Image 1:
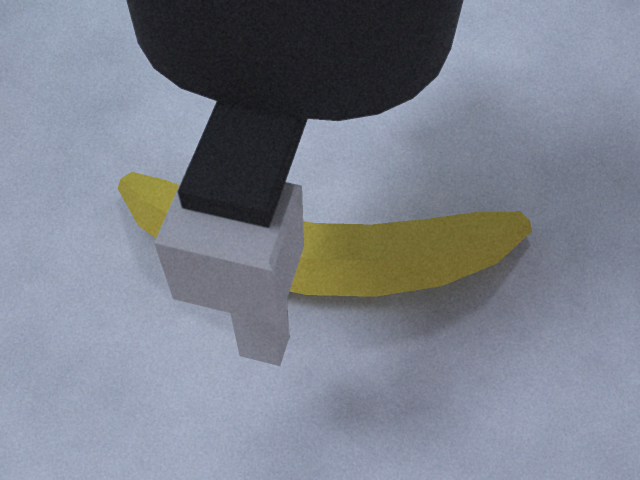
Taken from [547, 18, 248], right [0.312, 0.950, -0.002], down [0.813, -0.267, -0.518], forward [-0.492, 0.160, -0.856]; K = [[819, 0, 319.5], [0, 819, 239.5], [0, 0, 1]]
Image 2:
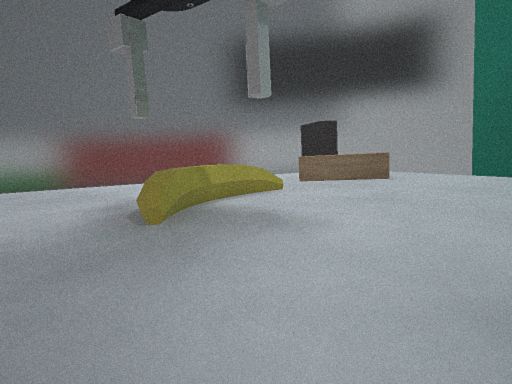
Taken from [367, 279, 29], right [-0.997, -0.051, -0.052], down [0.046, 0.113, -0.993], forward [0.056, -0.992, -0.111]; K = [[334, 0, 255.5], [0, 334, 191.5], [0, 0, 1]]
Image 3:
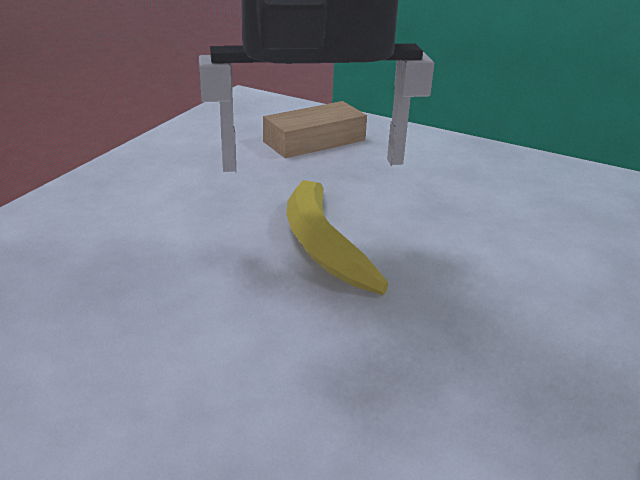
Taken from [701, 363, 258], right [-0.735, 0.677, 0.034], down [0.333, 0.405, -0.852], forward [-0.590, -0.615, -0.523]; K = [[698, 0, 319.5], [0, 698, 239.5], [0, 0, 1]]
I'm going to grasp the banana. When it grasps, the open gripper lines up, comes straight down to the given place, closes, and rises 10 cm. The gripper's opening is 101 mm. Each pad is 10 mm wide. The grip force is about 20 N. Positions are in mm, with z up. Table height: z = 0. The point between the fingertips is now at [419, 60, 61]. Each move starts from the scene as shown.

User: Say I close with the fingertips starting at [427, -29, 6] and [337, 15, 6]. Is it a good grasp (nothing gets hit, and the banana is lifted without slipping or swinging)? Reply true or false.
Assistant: false

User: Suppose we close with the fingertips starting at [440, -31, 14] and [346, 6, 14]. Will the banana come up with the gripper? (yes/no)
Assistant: no

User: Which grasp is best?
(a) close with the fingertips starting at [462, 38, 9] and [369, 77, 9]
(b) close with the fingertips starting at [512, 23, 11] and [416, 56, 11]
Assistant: (a)

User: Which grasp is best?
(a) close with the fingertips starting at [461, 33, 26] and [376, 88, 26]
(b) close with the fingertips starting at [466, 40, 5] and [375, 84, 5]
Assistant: (b)
